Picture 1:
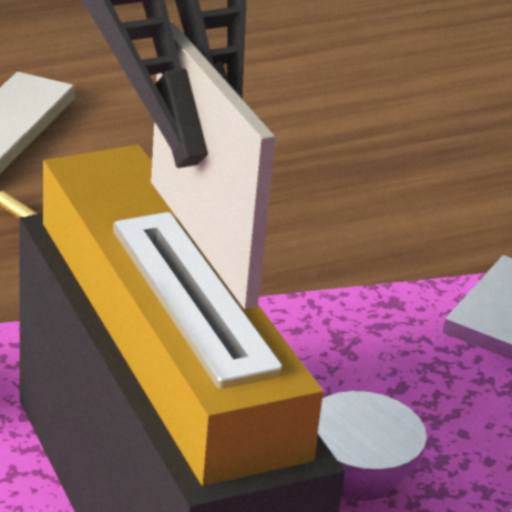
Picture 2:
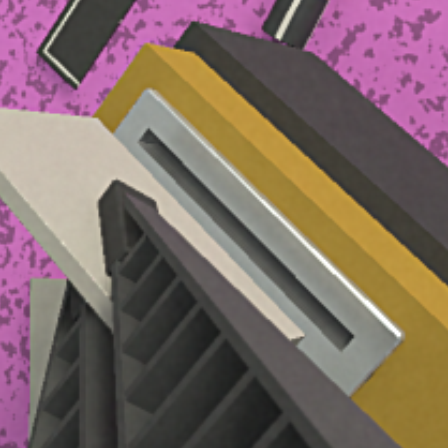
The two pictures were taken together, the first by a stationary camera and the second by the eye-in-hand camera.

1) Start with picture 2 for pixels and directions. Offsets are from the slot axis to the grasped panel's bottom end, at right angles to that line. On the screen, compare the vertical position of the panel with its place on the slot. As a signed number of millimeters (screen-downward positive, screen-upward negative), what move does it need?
+1.9 mm
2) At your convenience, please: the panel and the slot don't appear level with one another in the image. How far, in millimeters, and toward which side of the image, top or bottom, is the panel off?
Toward the top, 1.9 mm
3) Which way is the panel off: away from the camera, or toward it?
away
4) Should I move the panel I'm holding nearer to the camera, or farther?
I should move it nearer.
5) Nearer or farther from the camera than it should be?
farther
